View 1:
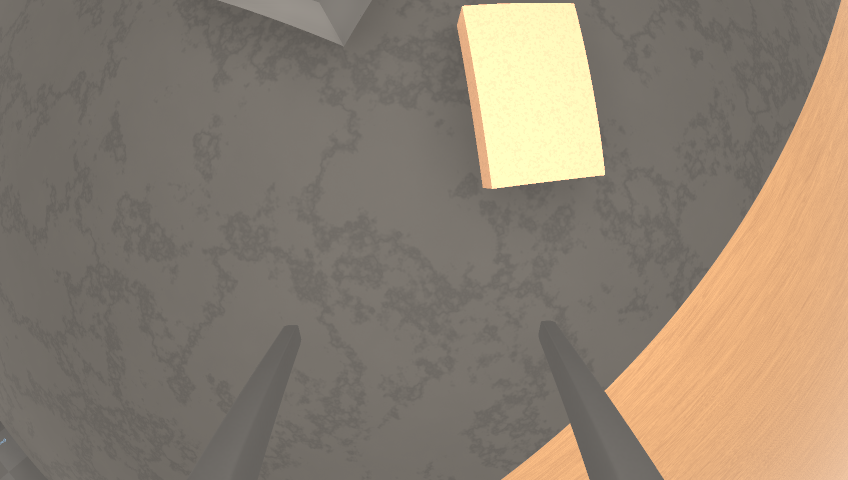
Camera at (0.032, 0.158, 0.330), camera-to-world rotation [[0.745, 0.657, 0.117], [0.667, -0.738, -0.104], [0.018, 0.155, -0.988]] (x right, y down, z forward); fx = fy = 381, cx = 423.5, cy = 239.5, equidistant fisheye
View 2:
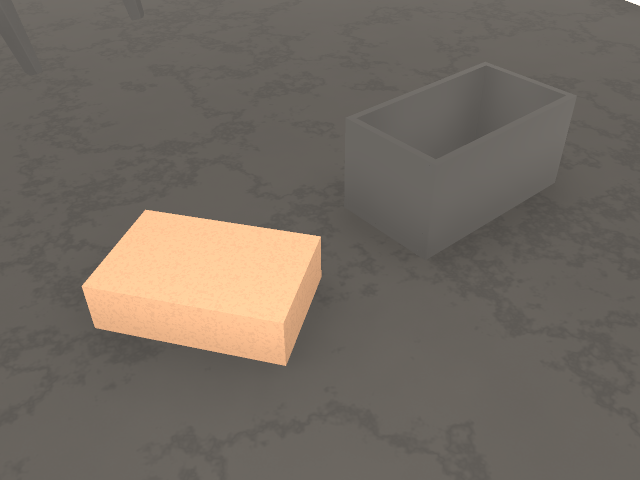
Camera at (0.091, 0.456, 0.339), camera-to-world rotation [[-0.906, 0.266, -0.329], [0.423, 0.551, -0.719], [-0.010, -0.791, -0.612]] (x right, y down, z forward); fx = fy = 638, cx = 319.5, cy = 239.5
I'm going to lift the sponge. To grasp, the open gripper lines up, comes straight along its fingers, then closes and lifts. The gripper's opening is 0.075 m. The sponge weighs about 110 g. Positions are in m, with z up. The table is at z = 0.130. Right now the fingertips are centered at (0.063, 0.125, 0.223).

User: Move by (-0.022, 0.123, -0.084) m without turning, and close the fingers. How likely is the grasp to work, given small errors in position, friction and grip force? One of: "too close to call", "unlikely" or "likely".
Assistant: unlikely

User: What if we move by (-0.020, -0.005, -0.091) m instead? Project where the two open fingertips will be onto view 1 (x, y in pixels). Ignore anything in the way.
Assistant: (315, 249) and (454, 247)

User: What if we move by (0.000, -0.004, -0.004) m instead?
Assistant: (296, 336) and (527, 333)
